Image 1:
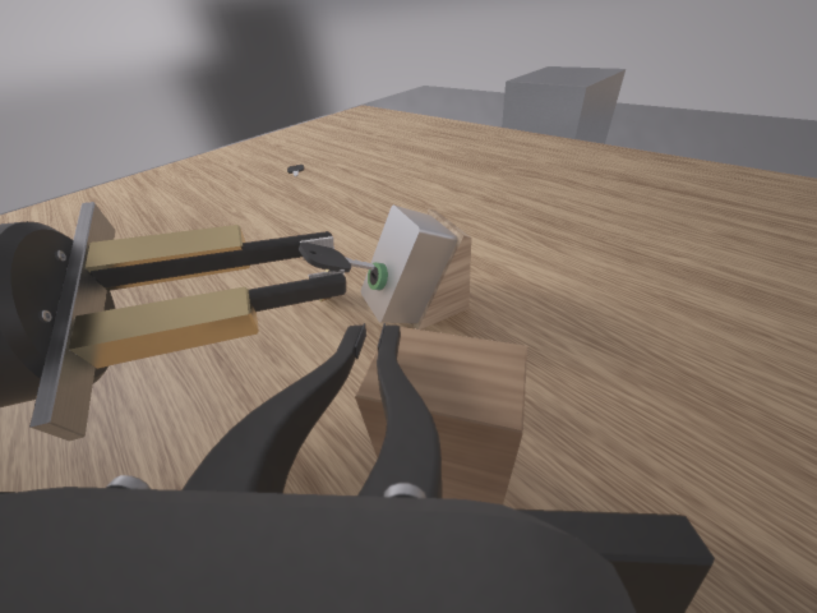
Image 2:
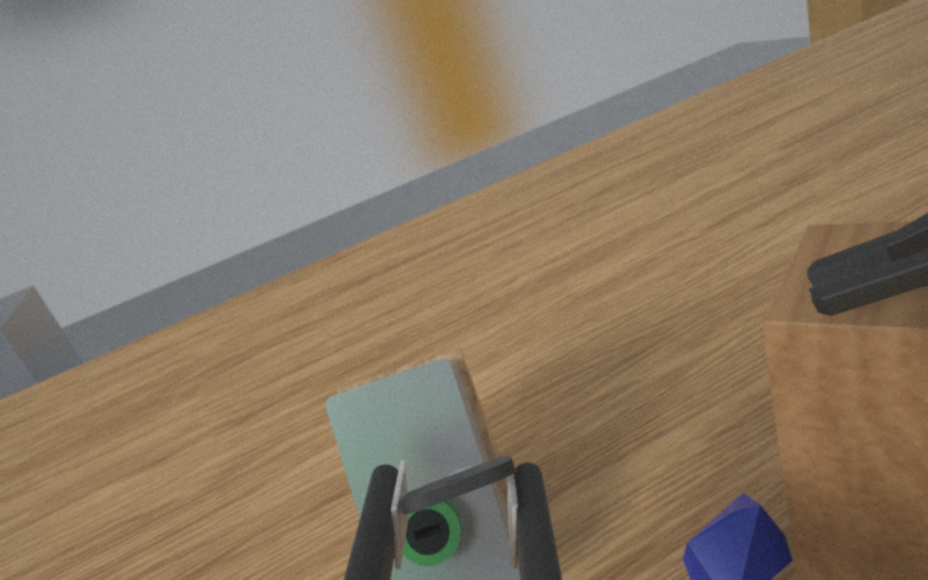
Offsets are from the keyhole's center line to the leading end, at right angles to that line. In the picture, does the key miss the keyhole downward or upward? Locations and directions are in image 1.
It misses upward in the picture.
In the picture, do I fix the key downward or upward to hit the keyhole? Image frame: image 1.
Fix it downward in the picture.
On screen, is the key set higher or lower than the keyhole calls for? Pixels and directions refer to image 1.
higher
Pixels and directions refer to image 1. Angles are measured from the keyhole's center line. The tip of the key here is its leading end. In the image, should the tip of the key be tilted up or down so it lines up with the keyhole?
up
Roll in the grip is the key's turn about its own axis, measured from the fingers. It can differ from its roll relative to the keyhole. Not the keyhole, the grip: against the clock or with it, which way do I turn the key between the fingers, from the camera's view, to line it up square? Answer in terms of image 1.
with
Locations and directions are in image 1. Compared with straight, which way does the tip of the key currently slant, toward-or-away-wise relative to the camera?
Away from the camera
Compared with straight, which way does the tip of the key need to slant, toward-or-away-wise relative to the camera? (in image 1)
Toward the camera
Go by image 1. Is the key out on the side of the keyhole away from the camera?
No
